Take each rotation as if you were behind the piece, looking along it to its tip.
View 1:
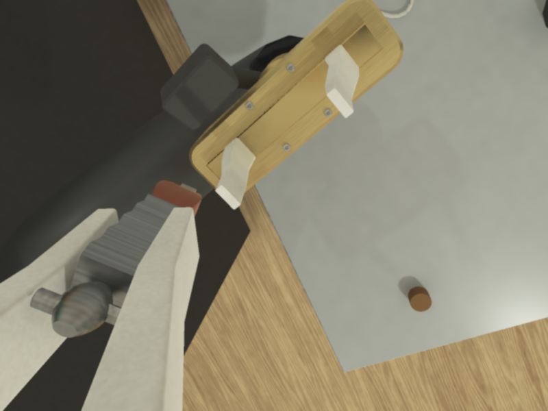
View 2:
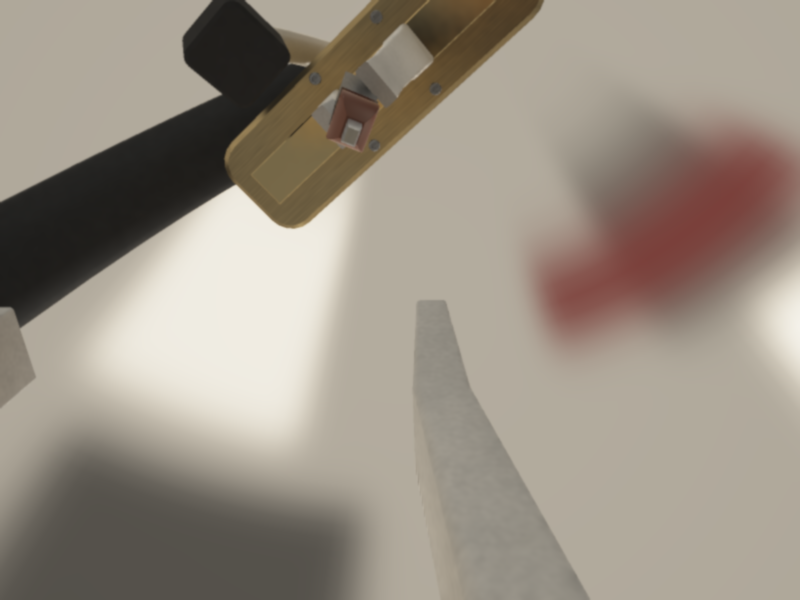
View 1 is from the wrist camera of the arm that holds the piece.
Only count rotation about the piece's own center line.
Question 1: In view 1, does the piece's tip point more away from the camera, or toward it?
Away
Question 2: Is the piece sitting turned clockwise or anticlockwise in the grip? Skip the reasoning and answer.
Clockwise
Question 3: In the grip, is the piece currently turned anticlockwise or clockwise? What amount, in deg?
26 deg clockwise
